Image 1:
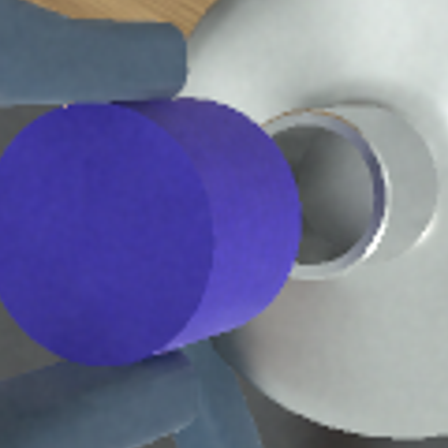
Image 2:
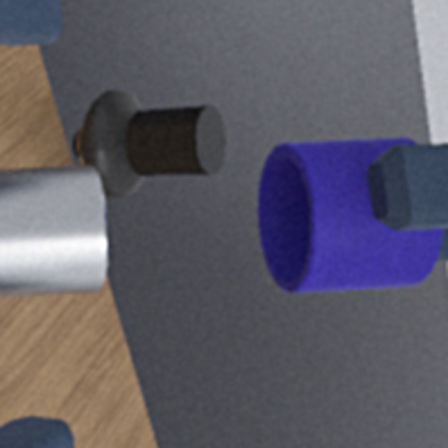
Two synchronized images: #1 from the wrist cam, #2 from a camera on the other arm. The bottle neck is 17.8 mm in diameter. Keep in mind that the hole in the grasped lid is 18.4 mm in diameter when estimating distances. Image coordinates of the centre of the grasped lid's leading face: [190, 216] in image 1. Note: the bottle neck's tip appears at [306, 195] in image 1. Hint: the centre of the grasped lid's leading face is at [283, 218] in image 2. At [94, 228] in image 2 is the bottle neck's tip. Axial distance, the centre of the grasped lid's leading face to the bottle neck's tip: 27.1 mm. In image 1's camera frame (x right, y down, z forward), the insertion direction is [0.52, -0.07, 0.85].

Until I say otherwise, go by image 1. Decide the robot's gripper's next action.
It's lined up and straight, so slide it straight on.
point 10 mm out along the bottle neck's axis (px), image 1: [267, 202]
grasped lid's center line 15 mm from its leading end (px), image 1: [109, 231]
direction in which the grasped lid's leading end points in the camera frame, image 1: [0.52, -0.07, 0.85]
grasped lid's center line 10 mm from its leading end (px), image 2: [351, 214]
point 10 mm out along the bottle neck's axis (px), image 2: [165, 224]
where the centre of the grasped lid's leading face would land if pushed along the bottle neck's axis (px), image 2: [94, 228]
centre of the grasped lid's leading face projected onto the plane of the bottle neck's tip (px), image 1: [306, 195]
